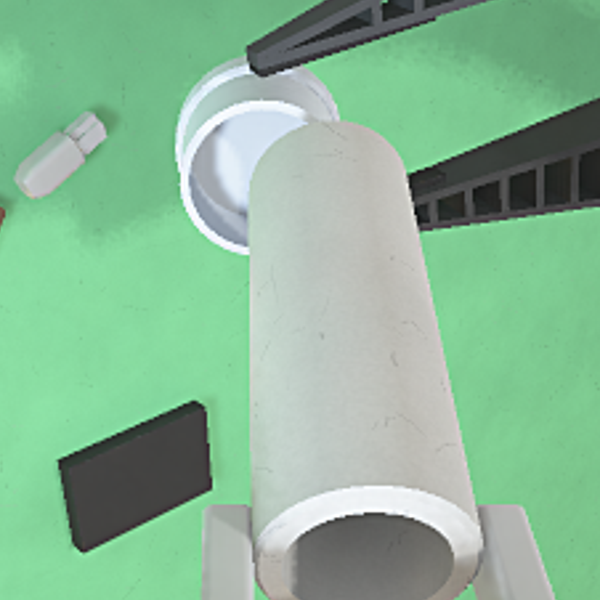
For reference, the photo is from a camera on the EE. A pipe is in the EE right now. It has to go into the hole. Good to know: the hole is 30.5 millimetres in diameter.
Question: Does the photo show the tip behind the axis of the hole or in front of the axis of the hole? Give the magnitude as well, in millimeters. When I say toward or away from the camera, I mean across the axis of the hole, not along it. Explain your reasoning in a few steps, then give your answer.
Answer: Tip at [327, 193], hole at [261, 182]
Gap along the axis ≈ 17.9 mm
Pushed straight in, it lands at [320, 156]
Its miss has a component of 16.7 px toward the viewer
Scale that way ≈ 4.61 px/mm
Offset = 16.7 / 4.61 = 3.6 mm
Answer: In front, 3.6 mm
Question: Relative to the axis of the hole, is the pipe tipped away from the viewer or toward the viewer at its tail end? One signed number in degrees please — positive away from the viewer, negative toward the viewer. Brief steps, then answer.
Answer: Tip at [327, 193]
50 mm back along its center line: [346, 369]
If it were straight, that would be at [354, 336]
The difference has a component of 33.1 px away from the viewer
At about 5.39 px/mm, that's 33.1 / 5.39 = 6.1 mm
Its tail end leans asin(6.1 / 50) = 7° that way, so its tip points toward the viewer
Answer: 7
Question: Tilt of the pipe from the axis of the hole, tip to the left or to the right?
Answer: Right
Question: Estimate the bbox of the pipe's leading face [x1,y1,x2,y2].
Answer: [248, 120, 407, 259]
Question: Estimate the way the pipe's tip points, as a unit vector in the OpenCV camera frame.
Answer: [0.01, -0.73, 0.68]
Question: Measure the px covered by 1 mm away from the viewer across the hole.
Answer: 4.5
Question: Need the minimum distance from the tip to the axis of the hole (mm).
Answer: 13.1 mm
